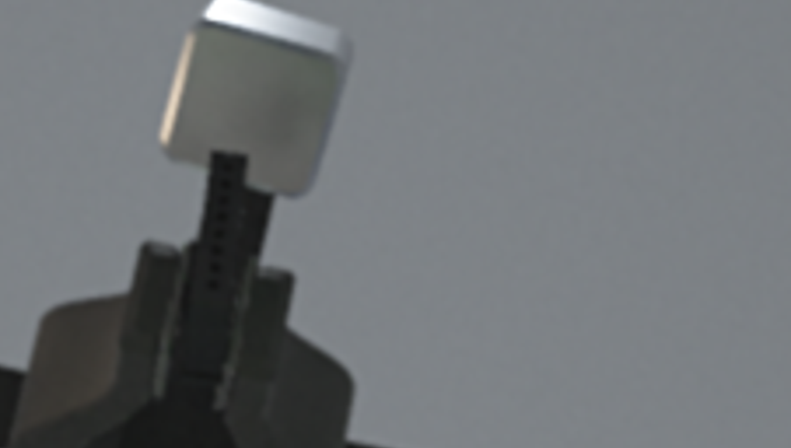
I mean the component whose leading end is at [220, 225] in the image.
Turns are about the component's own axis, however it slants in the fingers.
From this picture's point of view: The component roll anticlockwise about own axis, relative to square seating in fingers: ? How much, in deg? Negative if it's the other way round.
4

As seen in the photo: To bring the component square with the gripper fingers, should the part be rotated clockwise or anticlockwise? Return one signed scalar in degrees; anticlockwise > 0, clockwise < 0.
-4

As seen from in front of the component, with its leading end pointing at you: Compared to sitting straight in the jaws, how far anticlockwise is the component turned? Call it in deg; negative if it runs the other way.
4
